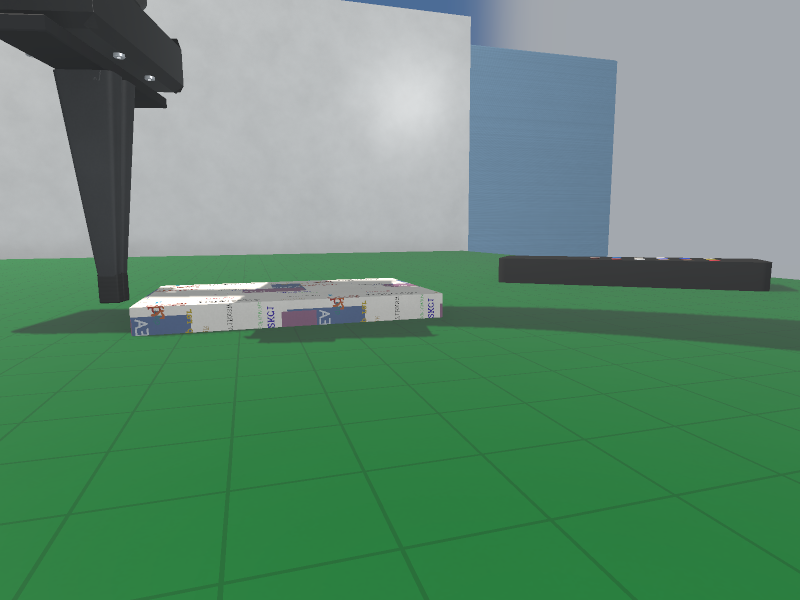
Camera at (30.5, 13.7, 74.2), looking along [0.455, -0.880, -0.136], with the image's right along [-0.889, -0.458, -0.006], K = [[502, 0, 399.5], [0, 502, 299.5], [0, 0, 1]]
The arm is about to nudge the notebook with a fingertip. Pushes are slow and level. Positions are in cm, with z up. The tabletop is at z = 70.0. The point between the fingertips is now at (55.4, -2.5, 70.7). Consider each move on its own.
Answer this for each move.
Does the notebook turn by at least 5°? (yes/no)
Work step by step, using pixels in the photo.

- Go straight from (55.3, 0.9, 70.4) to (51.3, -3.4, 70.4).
Center of mass: (291, 300)
Path: (46, 315) to (184, 308)
Looking along the push, its line passes 0.1 cm left of the center of mass.
That leaves almost no lever to turn it.
Answer: no

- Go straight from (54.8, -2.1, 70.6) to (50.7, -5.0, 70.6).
Center of mass: (291, 300)
Path: (116, 303) to (217, 301)
The line of the push goes through the center of mass.
That leaves almost no lever to turn it.
Answer: no

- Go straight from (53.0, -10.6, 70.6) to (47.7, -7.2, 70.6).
Center of mass: (291, 300)
Path: (260, 288) to (291, 300)
The line of the push goes through the center of mass.
That leaves almost no lever to turn it.
Answer: no
